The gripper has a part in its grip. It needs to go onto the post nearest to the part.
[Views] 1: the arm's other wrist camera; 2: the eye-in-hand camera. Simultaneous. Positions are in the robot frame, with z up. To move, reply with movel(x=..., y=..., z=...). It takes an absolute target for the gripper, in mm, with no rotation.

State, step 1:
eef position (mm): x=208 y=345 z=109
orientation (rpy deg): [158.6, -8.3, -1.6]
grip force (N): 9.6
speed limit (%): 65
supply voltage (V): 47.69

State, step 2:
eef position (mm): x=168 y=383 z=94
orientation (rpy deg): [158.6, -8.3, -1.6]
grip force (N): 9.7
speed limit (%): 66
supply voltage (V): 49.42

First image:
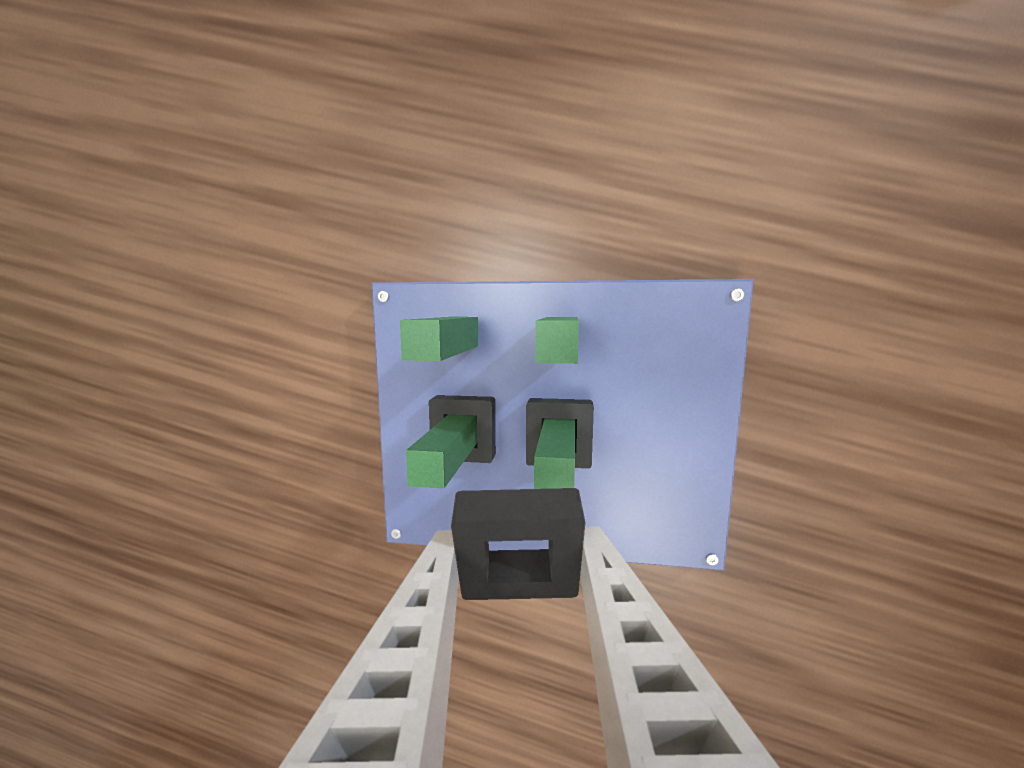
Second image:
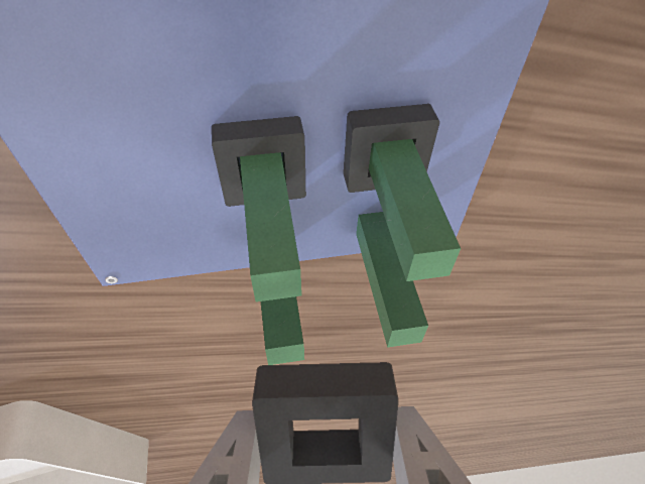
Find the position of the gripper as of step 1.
x=208 y=345 z=109
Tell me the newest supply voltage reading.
49.42 V
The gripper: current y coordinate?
383 mm
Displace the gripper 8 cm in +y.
movel(x=168, y=463, z=94)
